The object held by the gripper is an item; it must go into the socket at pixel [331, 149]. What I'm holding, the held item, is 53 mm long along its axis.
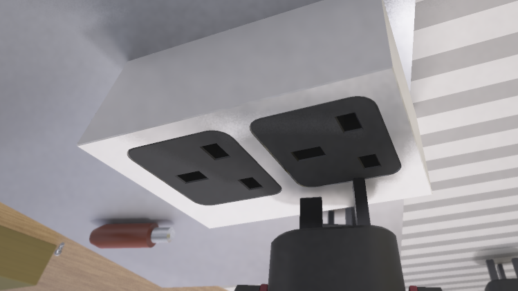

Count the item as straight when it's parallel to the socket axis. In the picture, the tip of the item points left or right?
left
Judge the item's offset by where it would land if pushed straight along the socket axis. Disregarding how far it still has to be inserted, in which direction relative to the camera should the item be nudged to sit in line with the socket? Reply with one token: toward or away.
toward
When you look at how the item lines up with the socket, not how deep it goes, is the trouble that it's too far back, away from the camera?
Yes
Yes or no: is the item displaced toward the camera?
No
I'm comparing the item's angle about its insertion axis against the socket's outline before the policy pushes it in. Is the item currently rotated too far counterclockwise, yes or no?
No.
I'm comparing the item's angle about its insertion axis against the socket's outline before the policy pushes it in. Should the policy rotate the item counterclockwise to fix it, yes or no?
Yes.
